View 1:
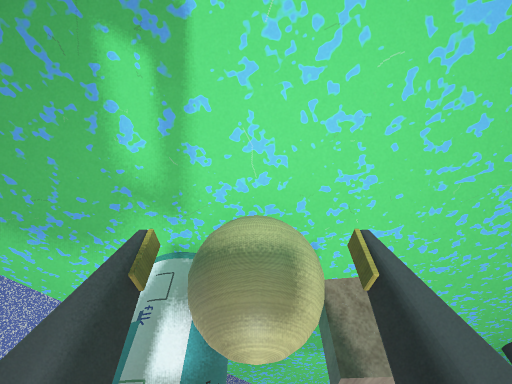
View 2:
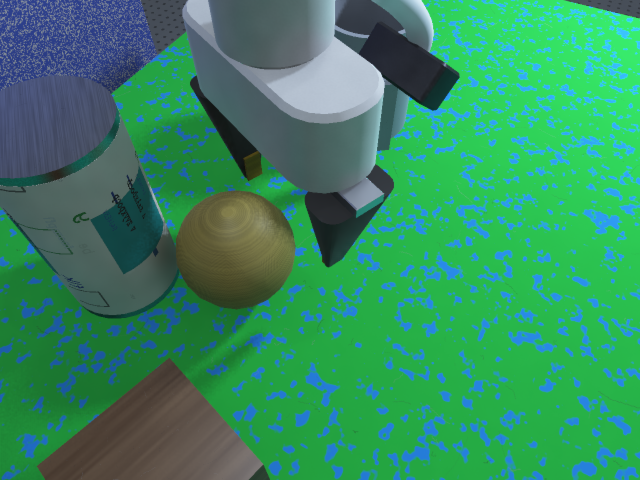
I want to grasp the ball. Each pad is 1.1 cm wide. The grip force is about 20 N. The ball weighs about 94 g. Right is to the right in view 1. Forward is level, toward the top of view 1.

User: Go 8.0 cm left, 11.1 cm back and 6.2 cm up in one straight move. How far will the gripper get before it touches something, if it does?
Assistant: About 2.1 cm
